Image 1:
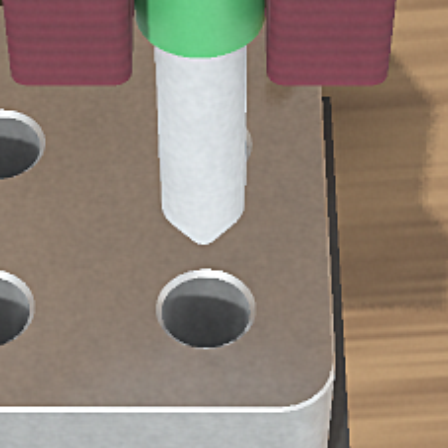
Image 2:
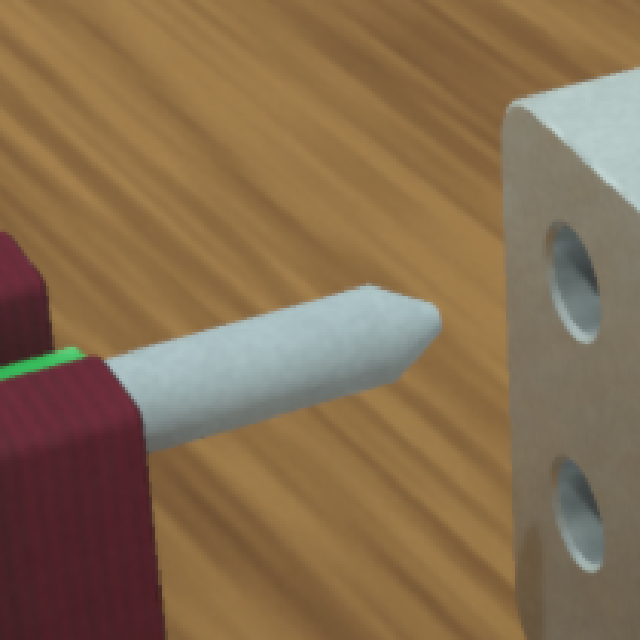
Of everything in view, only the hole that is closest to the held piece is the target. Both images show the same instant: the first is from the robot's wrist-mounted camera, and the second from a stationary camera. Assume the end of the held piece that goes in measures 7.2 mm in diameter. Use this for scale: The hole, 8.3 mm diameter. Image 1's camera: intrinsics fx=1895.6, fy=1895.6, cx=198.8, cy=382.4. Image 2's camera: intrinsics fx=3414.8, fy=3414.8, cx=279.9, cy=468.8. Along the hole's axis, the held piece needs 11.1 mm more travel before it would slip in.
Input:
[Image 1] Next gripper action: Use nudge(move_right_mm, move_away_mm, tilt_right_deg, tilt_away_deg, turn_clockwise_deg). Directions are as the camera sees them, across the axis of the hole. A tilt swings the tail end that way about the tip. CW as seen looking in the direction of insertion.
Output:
nudge(0.2, 0.3, 1, 0, 0)
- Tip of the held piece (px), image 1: [203, 234]
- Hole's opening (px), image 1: [205, 308]
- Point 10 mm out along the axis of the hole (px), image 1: [206, 239]
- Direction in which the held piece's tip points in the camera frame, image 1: [0.01, 0.58, 0.81]
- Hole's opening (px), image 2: [572, 282]
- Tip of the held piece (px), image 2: [434, 318]
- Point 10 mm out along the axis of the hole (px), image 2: [447, 316]
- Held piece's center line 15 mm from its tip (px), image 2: [242, 373]
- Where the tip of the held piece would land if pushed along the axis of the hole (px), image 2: [573, 279]
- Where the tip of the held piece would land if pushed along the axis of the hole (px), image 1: [203, 311]
